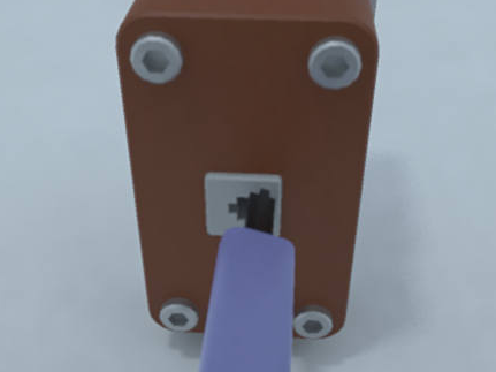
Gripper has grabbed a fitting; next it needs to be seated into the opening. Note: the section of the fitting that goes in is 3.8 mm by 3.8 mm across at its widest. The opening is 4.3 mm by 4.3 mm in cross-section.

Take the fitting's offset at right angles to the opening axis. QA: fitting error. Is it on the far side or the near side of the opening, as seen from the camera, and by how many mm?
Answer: Near side, 2.3 mm

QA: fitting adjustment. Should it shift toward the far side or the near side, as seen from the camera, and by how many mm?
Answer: Far side, 2.3 mm

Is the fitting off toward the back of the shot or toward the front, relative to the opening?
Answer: Toward the front

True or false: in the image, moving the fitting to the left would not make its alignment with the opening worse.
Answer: True

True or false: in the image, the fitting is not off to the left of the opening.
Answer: True

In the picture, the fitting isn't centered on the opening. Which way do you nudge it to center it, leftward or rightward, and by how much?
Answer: Leftward, 2.5 mm

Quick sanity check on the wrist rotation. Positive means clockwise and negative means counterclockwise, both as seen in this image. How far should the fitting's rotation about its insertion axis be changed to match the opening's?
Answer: -16.7°
